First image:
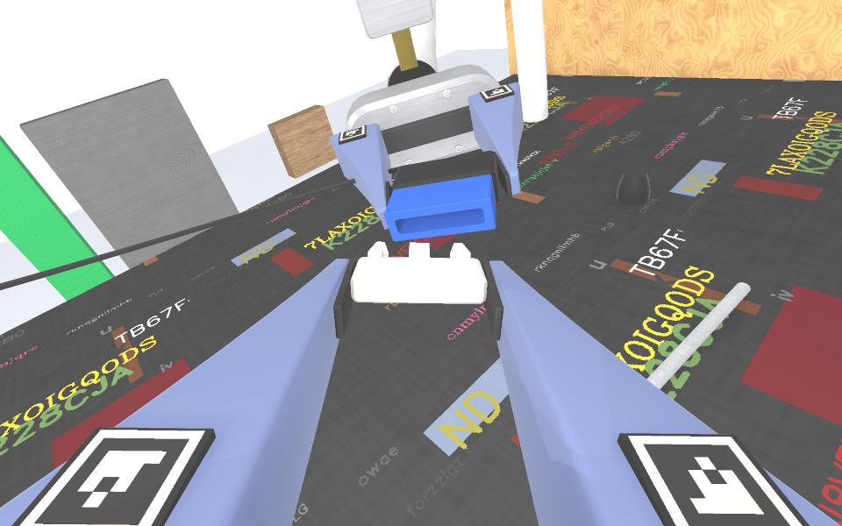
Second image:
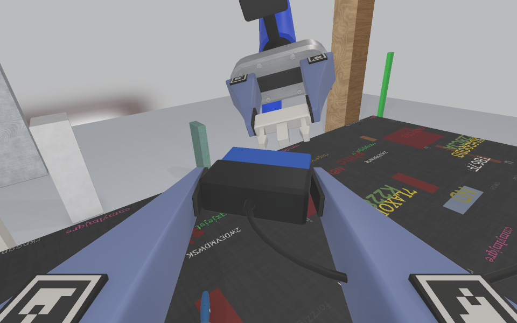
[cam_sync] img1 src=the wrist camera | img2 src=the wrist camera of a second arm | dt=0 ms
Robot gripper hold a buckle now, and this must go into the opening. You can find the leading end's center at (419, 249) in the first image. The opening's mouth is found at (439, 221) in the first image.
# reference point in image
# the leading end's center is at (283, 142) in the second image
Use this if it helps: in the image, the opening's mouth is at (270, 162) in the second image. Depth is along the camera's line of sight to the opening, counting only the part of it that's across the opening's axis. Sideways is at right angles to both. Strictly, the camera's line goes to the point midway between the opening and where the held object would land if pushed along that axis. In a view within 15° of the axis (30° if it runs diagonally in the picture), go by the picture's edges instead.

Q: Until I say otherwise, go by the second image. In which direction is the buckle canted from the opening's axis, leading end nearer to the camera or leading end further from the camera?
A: Further

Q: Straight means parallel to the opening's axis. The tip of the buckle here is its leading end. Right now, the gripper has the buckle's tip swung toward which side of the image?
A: Right

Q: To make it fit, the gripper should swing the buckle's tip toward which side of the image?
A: Left

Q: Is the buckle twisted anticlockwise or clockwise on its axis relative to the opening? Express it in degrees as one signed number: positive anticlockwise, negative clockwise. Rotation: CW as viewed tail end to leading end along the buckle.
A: -13.8

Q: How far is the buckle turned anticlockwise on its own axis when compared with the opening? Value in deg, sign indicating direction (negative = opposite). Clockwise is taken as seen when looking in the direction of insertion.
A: -13.8

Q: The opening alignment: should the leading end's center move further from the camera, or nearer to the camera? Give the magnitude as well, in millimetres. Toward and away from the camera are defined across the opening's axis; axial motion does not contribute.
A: Further, 5.0 mm

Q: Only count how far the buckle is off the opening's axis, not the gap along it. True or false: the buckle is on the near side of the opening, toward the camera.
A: True

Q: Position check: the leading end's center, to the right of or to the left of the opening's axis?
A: Right

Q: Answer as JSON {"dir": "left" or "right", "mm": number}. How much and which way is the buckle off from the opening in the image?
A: {"dir": "right", "mm": 2.6}

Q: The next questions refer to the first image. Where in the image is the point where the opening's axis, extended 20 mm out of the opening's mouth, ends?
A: (433, 250)

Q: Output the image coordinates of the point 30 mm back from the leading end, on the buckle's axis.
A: (418, 282)

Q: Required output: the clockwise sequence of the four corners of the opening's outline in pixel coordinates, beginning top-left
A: (394, 220), (482, 207), (485, 223), (398, 234)

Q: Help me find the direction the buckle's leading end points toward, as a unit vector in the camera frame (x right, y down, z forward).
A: [0.00, -0.36, 0.93]

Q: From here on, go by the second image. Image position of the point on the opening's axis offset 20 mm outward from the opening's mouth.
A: (276, 149)

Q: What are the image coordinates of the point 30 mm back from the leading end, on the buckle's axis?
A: (281, 118)

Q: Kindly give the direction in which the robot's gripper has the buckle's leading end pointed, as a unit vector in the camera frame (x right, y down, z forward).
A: [-0.02, 0.66, -0.75]

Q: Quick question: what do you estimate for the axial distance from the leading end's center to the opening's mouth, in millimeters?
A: 23.5 mm

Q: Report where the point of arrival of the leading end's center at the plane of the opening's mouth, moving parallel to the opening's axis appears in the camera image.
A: (277, 156)

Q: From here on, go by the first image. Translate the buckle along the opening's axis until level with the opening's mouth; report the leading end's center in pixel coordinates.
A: (427, 215)
